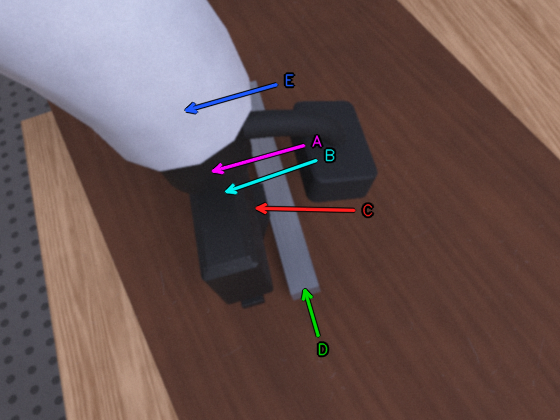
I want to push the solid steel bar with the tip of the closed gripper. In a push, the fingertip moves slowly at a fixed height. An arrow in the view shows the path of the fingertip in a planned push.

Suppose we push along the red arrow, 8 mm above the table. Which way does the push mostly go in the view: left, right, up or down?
left

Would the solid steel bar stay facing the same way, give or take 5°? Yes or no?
No
